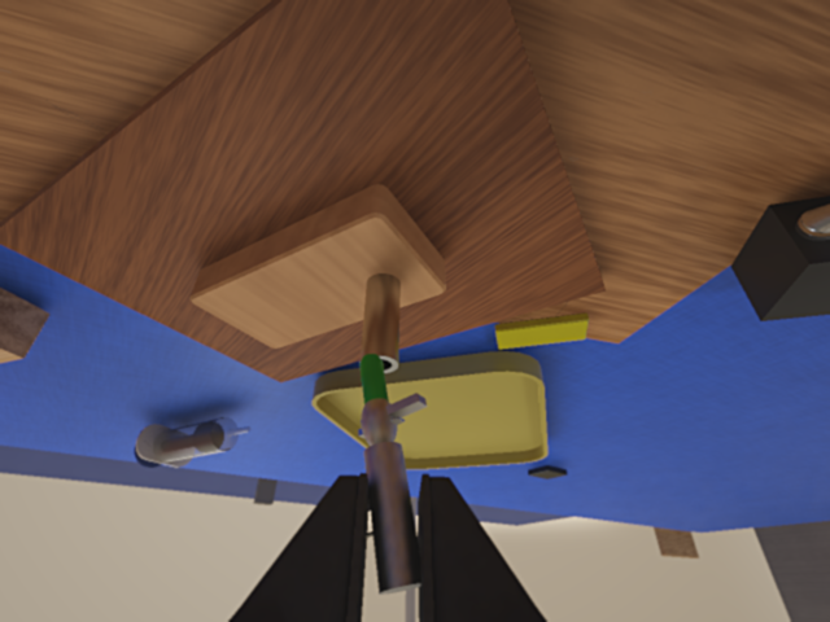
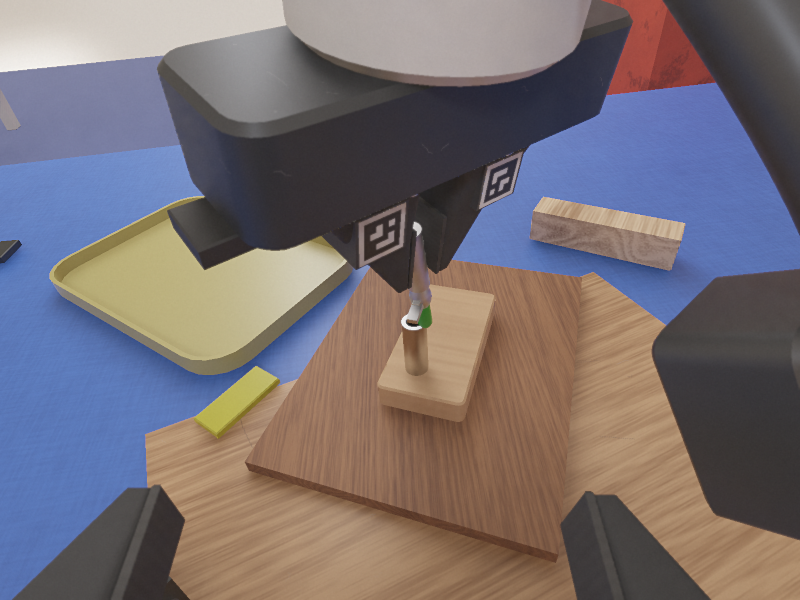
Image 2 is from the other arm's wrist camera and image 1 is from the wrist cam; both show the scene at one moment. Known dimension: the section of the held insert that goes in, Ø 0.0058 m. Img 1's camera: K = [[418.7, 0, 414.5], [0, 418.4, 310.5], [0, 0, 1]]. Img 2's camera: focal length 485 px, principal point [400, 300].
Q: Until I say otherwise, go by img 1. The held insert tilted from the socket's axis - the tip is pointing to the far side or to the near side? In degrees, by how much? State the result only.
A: 5 deg to the far side
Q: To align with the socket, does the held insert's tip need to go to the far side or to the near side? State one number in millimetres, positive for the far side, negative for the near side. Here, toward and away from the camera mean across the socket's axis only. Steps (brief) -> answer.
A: Img 1: tip at [370, 358], socket at [379, 365]
Img 2: tip at [425, 323], socket at [414, 321]
Let g be the gap along the axis, d the offset away from img 1's camera, and s the offset to the right in img 1
s ≈ -2.3 mm
In img 1 it looks -1.6 mm out along the axis: 0.89 g + 0.45 d + 0.01 s = -1.6
In img 2 it looks 4.6 mm across the axis (right is positive): -0.56 d - 0.83 s = 4.6
Solving: g = 0.7 mm, d = -4.8 mm
Answer: 4.8
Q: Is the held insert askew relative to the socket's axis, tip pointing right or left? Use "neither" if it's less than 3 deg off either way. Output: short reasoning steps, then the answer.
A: Tip at [370, 358]
30 mm back along its center line: [386, 478]
If it were straight, that would be at [361, 483]
The difference has a component of 25.0 px right
At about 4.74 px/mm, that's 25.0 / 4.74 = 5.3 mm
Its back end leans asin(5.3 / 30) = 10° that way, so its tip points left
Answer: left
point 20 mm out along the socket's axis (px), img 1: [374, 440]
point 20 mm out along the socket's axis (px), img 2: [411, 281]
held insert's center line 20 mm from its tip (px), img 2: [419, 291]
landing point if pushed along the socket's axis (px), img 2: [425, 325]
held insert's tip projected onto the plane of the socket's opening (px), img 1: [370, 356]
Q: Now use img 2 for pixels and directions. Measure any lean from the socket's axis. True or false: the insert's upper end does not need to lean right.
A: false
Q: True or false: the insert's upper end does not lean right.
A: true
